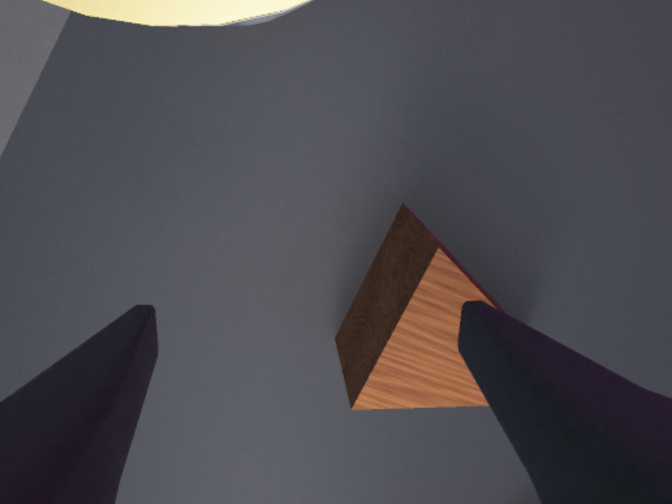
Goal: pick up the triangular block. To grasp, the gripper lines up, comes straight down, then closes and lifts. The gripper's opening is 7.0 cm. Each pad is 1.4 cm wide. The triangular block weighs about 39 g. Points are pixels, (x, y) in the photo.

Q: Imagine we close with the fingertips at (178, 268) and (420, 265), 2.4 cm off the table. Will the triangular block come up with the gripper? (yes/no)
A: no
